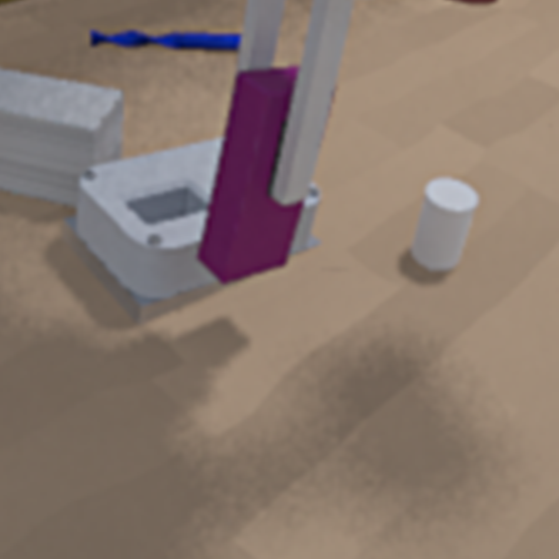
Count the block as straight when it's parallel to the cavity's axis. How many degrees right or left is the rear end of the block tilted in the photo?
2° right.

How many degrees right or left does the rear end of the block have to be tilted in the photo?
2° left.

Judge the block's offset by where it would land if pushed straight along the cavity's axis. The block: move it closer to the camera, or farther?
Farther

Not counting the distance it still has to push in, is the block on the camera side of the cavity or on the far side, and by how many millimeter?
On the camera side, 30.0 mm.

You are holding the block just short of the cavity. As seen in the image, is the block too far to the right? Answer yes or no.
Yes

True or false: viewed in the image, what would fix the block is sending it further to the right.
False
